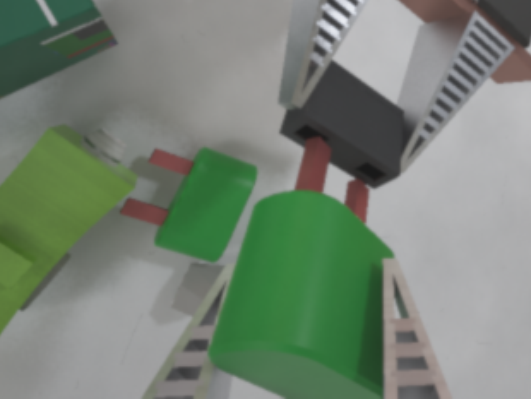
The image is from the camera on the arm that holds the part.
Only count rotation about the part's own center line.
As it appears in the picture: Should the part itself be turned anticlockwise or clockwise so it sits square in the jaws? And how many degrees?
28 degrees clockwise
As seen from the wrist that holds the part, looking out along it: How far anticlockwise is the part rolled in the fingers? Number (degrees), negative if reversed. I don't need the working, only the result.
28
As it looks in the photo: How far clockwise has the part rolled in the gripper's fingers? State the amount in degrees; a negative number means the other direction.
-28
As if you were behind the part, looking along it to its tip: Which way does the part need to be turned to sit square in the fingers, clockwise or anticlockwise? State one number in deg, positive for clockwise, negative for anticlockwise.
28
